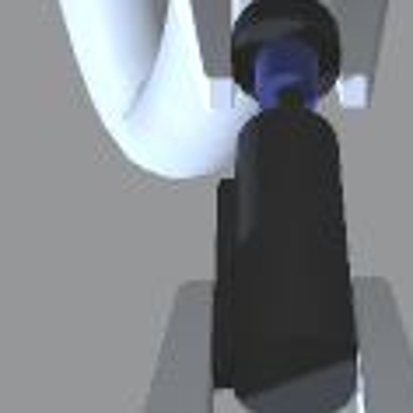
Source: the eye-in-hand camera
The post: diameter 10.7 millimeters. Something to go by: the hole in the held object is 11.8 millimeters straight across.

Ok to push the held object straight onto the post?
Yes. It's lined up and straight, so push it straight on.
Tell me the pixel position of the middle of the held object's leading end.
(287, 146)
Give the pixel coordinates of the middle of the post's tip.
(288, 123)
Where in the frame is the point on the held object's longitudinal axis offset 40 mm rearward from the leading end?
(293, 333)
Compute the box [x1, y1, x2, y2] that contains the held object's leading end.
[235, 104, 338, 186]
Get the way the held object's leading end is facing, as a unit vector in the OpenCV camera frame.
[-0.04, -0.63, 0.78]
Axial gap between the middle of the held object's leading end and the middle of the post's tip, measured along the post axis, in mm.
6 mm
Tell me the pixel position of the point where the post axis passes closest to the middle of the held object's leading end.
(289, 146)
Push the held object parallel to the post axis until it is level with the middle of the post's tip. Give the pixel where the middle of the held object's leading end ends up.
(286, 122)
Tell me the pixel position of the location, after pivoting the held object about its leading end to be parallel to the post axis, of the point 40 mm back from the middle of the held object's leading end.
(293, 333)
